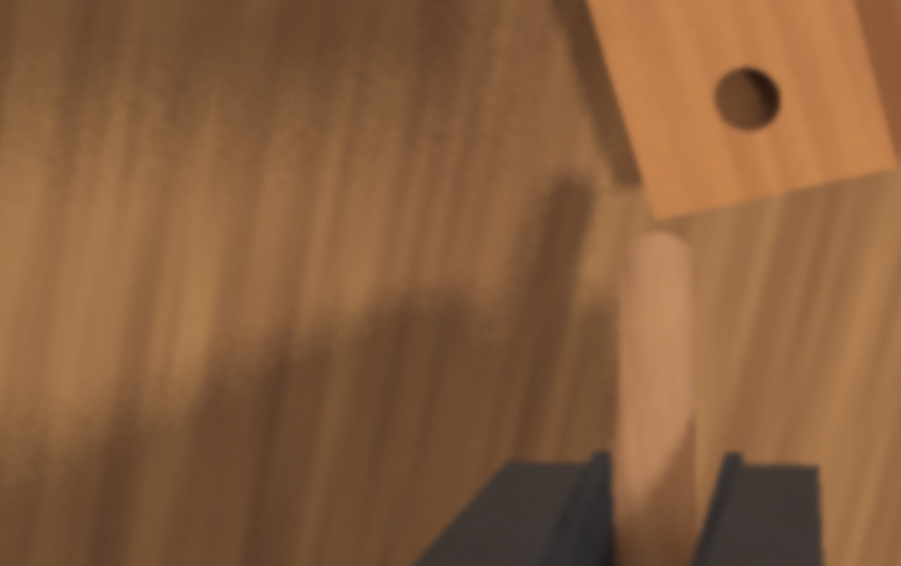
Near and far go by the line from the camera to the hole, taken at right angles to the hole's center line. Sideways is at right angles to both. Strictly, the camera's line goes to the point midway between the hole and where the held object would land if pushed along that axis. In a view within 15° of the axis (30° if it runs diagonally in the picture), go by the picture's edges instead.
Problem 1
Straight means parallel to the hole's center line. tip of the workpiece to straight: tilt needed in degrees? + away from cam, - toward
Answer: +10.4°
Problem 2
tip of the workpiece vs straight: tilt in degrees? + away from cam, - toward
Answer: -10.4°
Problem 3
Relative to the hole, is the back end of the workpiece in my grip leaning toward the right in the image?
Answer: Yes
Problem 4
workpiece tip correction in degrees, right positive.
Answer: 13.3
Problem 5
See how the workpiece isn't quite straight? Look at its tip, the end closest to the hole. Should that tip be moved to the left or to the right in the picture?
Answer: Right
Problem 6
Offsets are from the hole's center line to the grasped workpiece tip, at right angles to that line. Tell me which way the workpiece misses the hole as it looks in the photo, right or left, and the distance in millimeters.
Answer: Left, 1.2 millimeters
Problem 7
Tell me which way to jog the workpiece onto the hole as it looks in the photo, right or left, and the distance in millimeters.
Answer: Right, 1.2 millimeters
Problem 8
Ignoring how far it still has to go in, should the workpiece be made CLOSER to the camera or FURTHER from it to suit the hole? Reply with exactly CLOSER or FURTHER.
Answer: CLOSER
